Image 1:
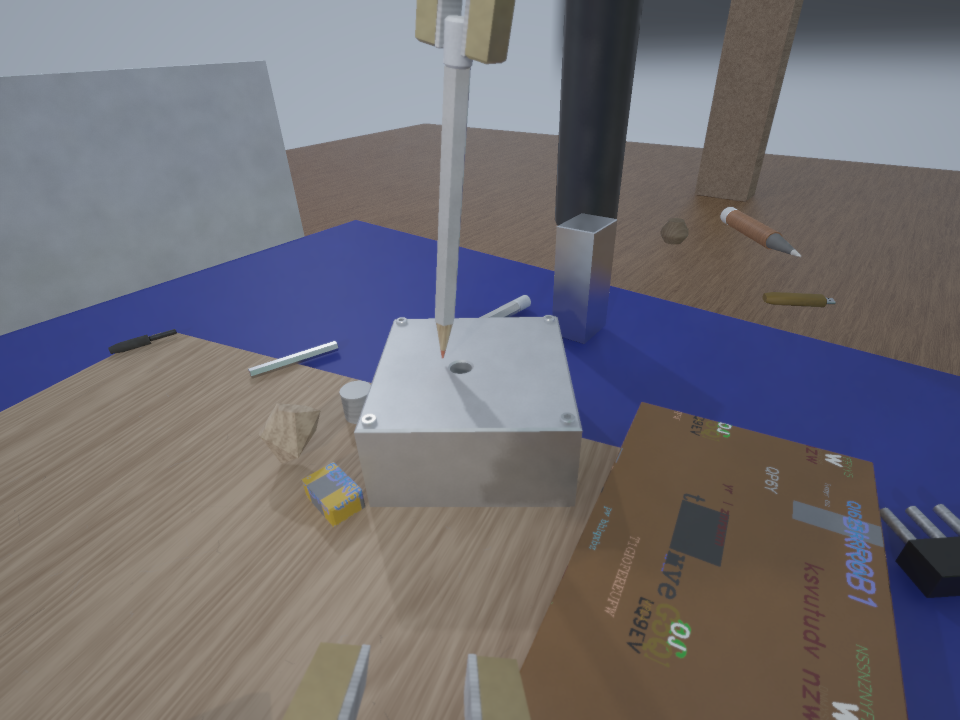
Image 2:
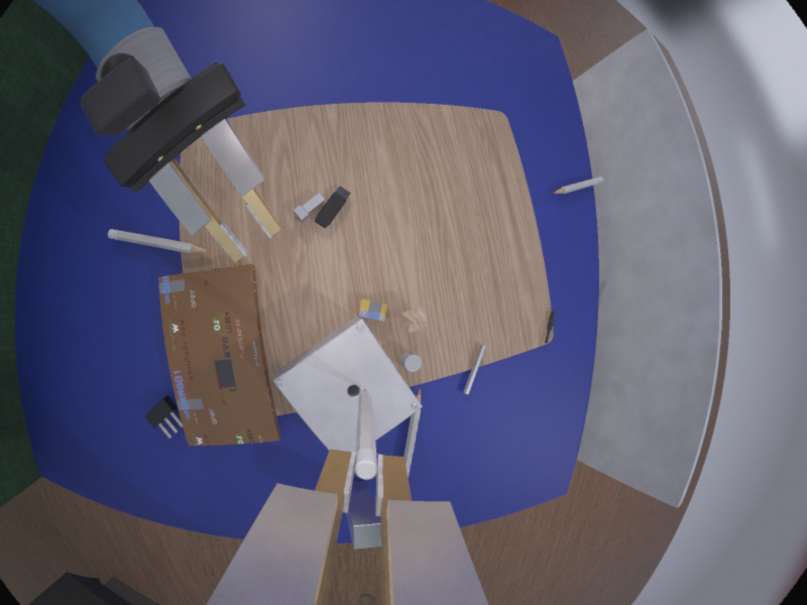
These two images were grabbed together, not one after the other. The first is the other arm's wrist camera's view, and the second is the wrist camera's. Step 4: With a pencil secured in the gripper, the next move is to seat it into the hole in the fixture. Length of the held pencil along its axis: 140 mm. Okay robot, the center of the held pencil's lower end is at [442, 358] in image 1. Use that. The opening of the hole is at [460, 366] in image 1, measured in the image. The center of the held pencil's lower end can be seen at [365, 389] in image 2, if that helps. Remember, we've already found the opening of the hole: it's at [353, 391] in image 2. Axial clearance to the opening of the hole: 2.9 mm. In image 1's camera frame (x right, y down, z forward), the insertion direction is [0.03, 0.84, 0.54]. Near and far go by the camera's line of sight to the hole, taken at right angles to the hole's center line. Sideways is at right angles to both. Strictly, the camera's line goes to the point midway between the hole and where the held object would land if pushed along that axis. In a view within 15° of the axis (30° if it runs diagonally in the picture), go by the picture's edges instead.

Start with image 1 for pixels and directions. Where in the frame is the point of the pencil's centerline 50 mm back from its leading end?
[447, 267]
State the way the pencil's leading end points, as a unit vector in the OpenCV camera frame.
[-0.09, 0.77, 0.63]
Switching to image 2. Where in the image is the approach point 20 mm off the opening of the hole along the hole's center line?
[356, 398]
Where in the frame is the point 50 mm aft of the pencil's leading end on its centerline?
[365, 407]
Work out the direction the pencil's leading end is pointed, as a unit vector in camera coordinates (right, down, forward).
[-0.11, 0.04, 0.99]
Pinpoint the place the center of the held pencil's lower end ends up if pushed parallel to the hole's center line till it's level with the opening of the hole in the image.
[364, 388]
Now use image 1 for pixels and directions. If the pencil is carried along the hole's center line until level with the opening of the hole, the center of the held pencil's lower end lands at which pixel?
[443, 363]
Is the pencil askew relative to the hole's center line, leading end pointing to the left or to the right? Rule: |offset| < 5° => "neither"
Left
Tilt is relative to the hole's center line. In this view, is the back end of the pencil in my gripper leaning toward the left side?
No
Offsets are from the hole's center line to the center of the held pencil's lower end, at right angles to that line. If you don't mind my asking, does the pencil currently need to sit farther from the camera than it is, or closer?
closer
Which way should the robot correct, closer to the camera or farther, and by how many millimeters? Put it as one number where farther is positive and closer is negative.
-4.5 mm
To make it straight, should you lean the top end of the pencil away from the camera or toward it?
away
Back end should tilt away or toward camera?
away
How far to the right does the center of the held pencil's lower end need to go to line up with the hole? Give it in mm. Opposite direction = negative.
8.6
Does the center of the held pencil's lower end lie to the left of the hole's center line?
Yes
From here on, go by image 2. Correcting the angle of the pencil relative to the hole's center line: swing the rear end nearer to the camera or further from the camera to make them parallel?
Further
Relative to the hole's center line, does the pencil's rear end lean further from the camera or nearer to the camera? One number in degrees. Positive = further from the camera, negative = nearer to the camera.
-5
